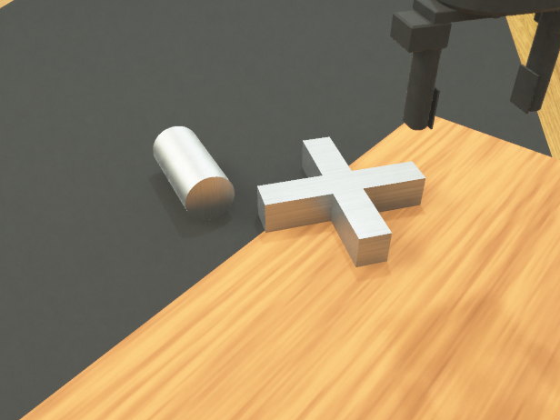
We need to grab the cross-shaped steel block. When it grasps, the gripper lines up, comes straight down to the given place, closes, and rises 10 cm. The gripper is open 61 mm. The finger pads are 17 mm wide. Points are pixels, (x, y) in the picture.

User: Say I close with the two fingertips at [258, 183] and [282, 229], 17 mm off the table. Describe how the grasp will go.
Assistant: It swings in the fingers, since they grip too far from its center of mass.
